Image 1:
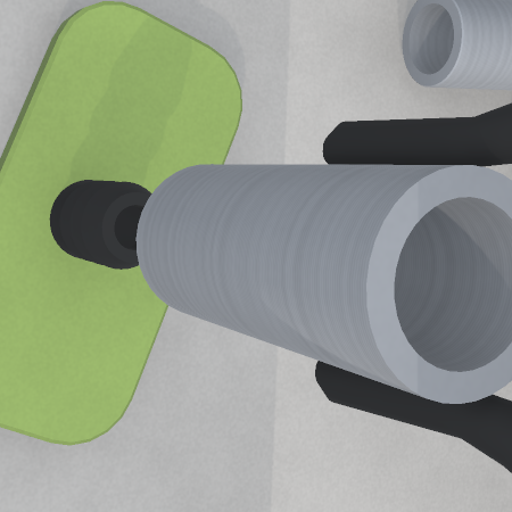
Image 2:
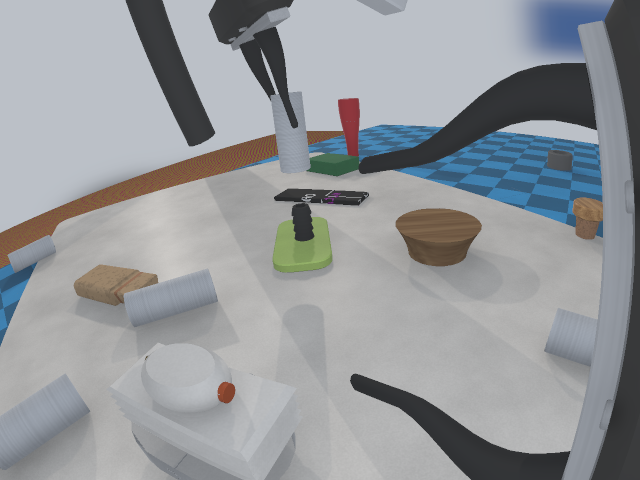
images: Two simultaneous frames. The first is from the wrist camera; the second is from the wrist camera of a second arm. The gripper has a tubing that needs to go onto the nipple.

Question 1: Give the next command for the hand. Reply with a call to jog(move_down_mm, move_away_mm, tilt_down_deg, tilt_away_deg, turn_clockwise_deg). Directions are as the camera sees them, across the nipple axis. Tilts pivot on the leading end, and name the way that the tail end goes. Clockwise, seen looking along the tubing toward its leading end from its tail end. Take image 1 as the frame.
jog(0.0, 0.0, 0, 0, 0)
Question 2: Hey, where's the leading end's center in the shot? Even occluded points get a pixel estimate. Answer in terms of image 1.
(206, 239)
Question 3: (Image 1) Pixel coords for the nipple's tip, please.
(135, 227)
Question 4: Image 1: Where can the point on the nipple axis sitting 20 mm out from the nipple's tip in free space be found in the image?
(187, 236)
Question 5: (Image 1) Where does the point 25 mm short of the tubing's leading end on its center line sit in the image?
(303, 256)
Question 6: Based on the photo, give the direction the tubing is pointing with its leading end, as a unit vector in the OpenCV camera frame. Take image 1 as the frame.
[-0.44, -0.02, 0.90]
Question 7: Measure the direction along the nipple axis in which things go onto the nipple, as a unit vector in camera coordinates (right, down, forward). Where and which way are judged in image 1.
[-0.44, -0.02, 0.90]
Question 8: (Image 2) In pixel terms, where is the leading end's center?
(295, 169)
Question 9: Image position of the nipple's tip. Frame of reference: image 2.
(300, 205)
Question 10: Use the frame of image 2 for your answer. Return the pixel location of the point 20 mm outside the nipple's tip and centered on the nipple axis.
(296, 178)
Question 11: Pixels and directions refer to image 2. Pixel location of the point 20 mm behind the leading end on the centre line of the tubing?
(291, 140)
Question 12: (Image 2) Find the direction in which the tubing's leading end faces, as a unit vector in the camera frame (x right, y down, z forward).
[0.11, 0.90, 0.43]
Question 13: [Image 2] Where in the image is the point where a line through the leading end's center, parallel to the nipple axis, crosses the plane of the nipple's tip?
(300, 205)
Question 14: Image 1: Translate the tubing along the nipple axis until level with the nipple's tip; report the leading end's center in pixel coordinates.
(135, 227)
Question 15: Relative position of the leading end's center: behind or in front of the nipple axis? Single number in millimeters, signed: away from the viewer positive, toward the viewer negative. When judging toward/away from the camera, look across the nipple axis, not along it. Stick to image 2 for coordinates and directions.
0.0
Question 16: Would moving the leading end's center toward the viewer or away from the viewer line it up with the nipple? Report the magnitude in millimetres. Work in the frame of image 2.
0.0 mm
